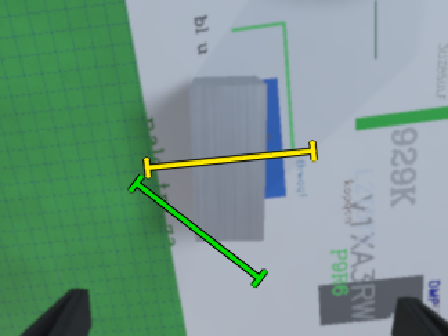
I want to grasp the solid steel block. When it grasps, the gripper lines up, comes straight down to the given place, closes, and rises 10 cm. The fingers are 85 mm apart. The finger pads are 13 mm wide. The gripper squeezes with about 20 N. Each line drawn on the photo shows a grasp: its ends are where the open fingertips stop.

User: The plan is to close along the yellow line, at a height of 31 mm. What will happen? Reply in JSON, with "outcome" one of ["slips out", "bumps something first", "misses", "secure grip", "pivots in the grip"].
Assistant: {"outcome": "secure grip"}
